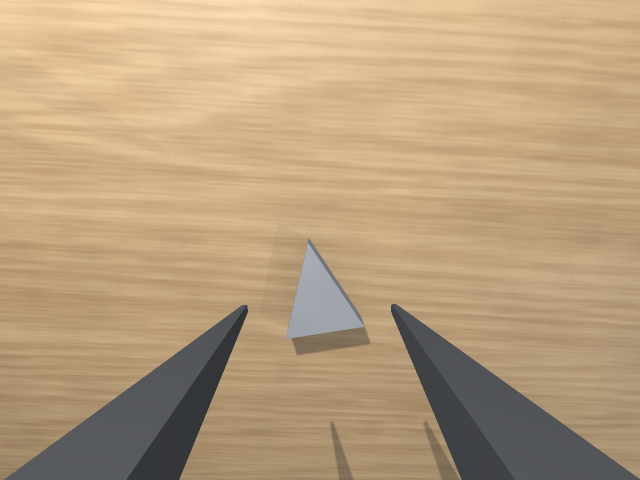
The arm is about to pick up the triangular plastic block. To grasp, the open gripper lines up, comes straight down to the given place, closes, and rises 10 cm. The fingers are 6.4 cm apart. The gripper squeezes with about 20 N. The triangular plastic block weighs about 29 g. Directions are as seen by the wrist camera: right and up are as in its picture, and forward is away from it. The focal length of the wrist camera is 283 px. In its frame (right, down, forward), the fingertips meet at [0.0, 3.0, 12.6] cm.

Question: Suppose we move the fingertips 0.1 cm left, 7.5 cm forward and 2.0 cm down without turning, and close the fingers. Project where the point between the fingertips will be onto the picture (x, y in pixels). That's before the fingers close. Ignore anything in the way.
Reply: [318, 311]

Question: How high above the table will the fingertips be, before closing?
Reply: 1.9 cm

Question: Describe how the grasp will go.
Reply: The fingers miss it, and close on air.

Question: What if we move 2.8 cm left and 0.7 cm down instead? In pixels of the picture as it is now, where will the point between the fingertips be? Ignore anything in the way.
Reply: [257, 322]

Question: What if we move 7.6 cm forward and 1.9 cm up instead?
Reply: [319, 256]
